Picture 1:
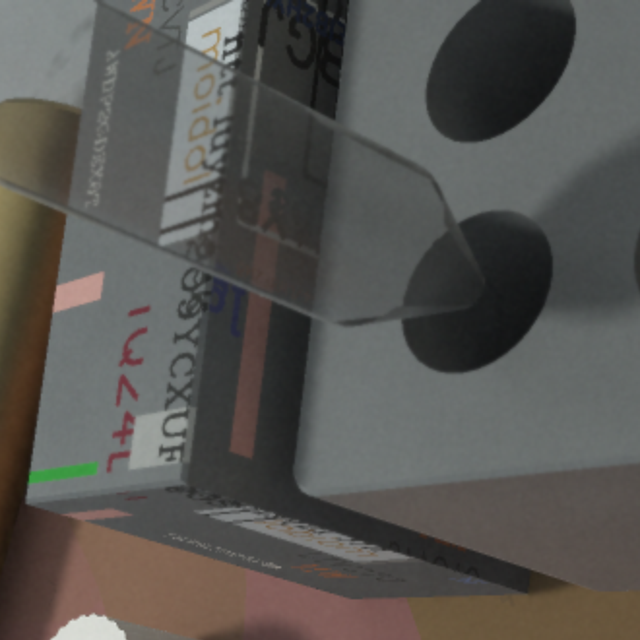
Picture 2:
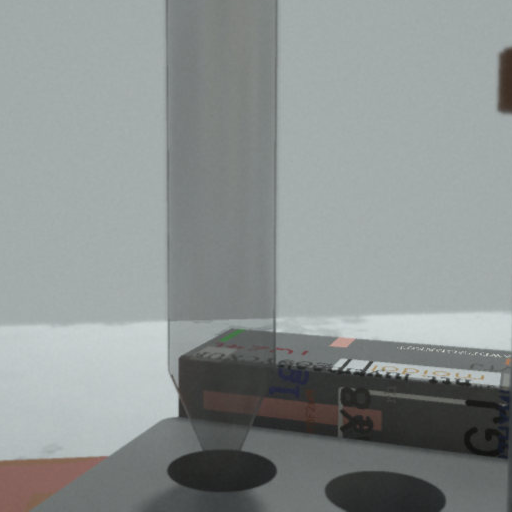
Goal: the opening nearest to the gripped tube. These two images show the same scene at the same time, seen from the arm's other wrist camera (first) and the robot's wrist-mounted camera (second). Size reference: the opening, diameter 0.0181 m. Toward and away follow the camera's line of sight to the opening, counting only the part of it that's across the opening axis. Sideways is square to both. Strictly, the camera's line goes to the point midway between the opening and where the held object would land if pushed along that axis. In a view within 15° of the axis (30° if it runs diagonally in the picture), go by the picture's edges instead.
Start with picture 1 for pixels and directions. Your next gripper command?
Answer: It's lined up and straight, so push it straight in.
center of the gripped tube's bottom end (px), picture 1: (466, 289)
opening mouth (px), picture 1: (473, 292)
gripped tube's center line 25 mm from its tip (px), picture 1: (306, 214)
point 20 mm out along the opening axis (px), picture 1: (348, 233)
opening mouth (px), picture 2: (222, 469)
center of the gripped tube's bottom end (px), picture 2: (221, 462)
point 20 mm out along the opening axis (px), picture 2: (222, 349)
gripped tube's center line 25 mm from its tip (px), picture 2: (221, 312)
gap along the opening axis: 1.1 mm
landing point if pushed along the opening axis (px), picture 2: (221, 469)
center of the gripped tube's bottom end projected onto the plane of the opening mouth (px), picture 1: (473, 292)
